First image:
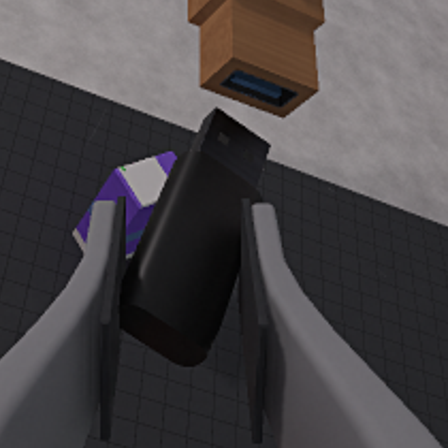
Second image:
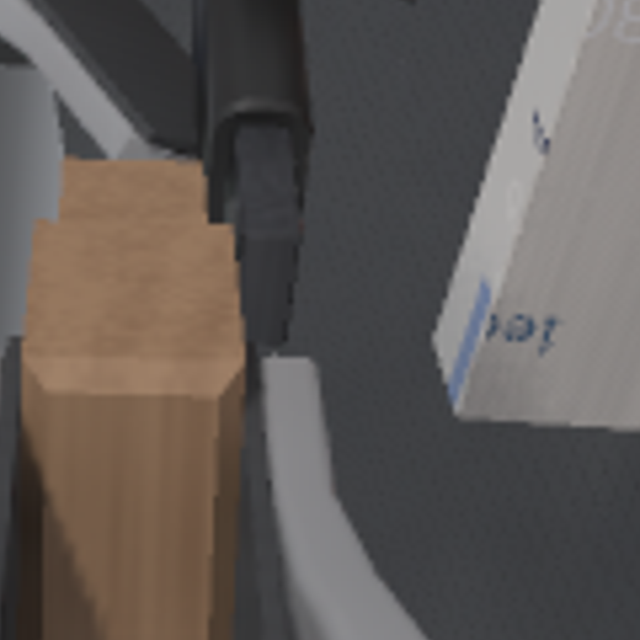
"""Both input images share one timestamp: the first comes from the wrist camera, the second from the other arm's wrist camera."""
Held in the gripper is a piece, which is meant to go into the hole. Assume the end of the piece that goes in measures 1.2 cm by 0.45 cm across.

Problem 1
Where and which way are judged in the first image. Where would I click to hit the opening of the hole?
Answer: [259, 89]

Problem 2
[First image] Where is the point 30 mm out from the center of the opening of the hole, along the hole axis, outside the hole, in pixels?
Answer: [266, 253]

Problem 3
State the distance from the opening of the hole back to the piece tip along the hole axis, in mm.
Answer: 2.2 mm

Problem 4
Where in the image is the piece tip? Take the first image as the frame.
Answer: [237, 131]

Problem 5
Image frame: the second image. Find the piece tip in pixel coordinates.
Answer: [263, 292]

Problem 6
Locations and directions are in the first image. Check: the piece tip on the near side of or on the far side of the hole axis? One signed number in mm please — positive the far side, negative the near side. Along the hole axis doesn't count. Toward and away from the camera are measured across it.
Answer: +9.5

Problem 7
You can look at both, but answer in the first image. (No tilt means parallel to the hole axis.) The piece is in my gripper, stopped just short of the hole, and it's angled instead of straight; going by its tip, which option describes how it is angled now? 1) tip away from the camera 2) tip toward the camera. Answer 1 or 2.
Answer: 1

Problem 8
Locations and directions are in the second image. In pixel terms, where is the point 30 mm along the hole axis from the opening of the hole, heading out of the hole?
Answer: [130, 122]

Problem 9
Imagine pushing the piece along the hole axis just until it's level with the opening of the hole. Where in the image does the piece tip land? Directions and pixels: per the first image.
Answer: [237, 120]

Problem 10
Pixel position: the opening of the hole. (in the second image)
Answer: [129, 271]

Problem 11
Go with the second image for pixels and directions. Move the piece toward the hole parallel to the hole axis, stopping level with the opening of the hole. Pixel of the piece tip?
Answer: [265, 304]

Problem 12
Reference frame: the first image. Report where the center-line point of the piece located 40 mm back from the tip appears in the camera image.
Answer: [165, 318]

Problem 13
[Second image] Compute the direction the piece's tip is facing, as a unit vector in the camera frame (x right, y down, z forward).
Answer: [0.01, 0.63, -0.78]

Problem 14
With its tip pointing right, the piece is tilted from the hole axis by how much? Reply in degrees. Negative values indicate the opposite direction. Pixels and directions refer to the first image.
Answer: +16

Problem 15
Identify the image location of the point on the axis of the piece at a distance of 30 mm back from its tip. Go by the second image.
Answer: [246, 33]

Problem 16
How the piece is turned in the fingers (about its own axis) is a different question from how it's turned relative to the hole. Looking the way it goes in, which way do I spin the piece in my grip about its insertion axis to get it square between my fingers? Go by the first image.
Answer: Counterclockwise

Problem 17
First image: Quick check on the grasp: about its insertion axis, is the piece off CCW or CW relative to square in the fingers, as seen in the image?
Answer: CW

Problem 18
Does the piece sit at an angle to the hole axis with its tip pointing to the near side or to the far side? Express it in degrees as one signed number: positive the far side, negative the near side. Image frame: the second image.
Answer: +21

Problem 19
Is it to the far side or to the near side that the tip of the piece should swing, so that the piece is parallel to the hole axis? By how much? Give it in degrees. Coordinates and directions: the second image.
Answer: near side, 21°
